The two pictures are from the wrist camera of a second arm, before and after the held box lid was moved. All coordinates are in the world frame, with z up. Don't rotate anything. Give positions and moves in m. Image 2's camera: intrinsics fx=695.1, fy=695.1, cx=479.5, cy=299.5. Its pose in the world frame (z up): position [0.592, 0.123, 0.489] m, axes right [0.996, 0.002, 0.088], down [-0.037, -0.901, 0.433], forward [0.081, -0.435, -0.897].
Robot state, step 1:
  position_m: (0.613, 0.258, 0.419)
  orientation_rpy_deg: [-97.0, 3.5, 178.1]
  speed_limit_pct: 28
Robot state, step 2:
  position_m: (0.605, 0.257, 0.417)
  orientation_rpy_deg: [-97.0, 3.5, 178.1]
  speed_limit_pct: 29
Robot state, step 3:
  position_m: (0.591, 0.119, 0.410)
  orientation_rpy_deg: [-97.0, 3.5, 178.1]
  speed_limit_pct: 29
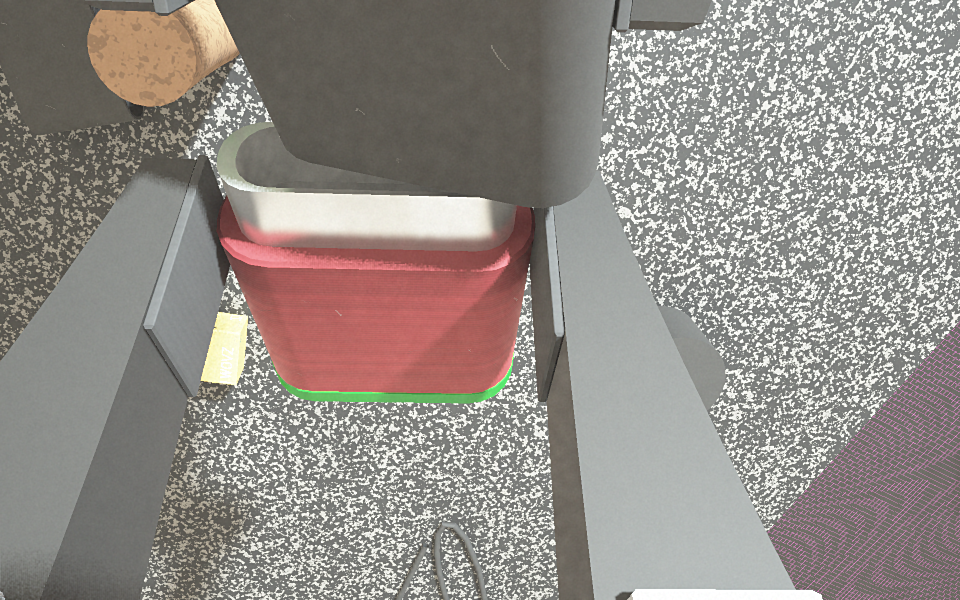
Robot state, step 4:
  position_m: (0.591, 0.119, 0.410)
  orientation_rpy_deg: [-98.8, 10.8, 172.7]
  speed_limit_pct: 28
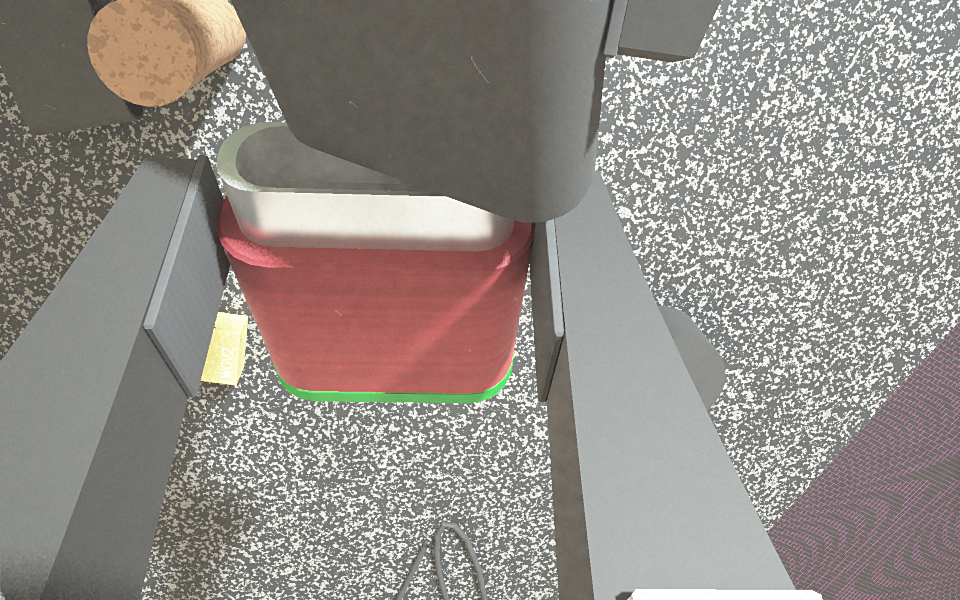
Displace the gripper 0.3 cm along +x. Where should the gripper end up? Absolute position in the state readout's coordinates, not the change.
(0.594, 0.119, 0.410)
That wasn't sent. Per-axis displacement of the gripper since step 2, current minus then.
(-0.014, -0.138, -0.007)
